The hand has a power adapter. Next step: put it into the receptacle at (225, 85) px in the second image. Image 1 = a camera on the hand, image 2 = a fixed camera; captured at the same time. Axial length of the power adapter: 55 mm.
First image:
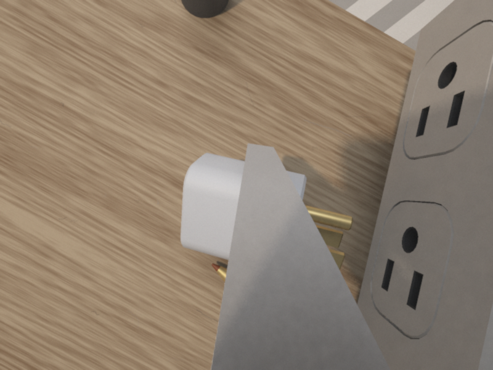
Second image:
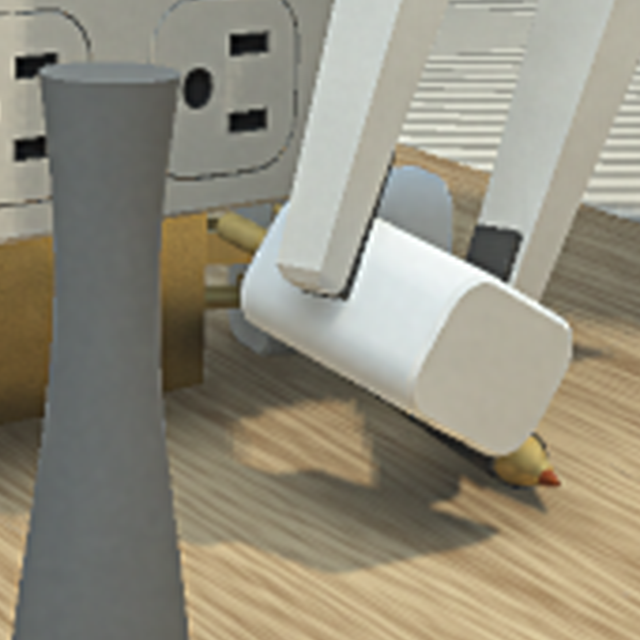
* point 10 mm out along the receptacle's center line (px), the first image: (367, 253)
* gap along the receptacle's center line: 6.9 mm
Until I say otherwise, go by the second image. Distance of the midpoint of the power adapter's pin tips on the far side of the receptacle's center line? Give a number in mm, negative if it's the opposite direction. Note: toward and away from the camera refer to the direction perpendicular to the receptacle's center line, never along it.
5.4
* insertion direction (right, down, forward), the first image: [0.97, 0.24, 0.03]
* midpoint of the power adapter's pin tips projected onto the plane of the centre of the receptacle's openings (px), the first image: (365, 243)
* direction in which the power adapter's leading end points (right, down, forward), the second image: [-0.60, -0.30, 0.74]
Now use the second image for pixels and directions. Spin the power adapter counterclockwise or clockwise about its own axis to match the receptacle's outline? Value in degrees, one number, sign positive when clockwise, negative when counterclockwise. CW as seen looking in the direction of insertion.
-28
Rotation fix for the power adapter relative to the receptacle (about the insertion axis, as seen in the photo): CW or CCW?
CCW
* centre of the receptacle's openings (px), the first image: (404, 262)
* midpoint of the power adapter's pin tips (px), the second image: (247, 236)
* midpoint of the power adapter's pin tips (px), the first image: (346, 238)
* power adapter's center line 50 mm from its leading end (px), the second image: (472, 357)
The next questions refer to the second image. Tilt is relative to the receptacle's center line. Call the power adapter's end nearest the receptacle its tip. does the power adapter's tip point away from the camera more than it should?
no
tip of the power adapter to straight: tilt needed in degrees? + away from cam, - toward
+3°
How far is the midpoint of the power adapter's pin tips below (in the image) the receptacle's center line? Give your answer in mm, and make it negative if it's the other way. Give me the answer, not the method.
23.0
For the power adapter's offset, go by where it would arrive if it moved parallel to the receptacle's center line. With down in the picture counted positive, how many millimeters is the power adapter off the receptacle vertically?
23.0 mm
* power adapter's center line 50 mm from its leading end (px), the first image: (206, 202)
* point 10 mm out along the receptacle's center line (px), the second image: (267, 93)
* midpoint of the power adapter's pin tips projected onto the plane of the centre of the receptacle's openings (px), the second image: (218, 229)
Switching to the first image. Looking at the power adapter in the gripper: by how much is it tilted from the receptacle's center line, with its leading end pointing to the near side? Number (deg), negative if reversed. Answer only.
11
